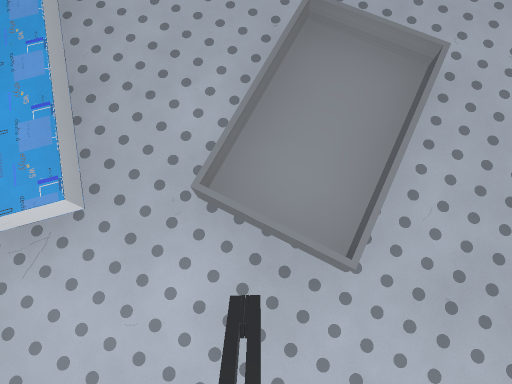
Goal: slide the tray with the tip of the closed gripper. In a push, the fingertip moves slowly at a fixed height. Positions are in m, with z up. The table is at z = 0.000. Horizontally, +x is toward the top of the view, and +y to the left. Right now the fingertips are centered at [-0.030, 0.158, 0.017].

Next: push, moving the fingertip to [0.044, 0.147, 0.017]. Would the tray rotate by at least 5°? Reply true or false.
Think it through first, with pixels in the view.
The push goes from [245, 301] to [265, 176].
In the view, it goes mostly up.
The center of mass is at [323, 123]. Projected to the push's height, it's at [326, 116].
The push's line passes left of the center of mass.
Pushing up, left of the center of mass, turns it clockwise.
Answer: true
